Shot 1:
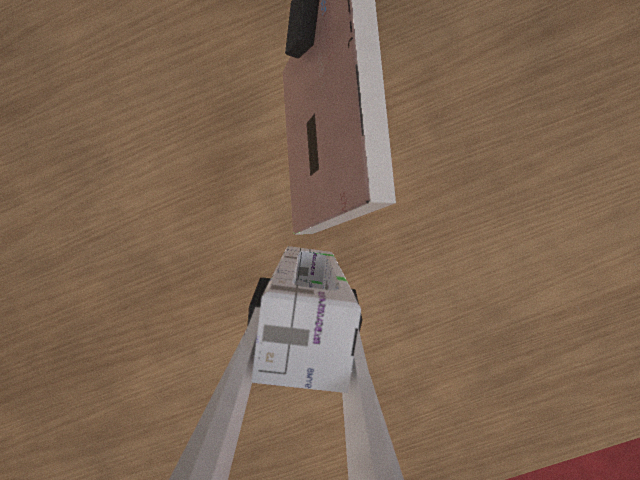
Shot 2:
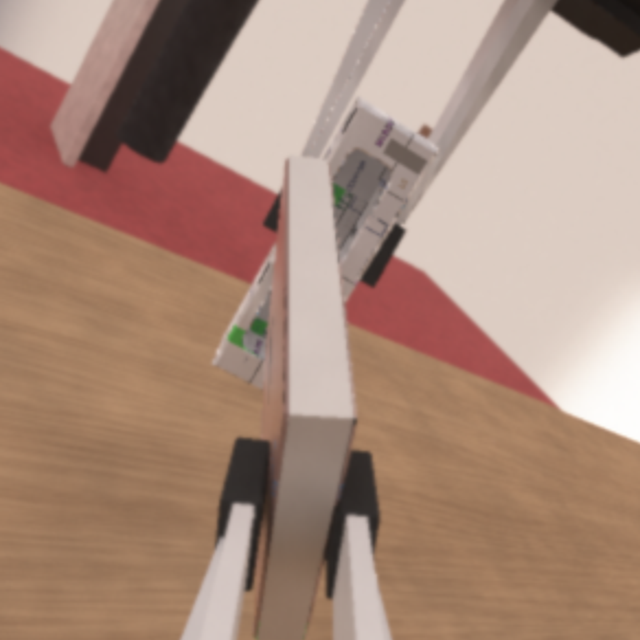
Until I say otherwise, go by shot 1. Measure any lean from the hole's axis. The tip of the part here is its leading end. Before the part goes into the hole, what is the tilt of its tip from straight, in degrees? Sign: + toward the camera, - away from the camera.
+12°
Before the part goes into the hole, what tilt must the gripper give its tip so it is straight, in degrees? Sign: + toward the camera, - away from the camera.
-12°
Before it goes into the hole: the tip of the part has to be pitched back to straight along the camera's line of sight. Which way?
Away from the lens
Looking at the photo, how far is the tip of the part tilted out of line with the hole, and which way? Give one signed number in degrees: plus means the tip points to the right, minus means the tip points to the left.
12°
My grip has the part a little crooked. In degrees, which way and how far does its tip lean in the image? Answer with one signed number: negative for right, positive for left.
-12°
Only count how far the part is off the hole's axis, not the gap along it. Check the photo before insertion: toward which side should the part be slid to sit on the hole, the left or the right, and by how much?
The left, 5.9 mm
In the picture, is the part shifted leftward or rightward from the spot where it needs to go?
It's shifted rightward.
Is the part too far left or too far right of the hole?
right
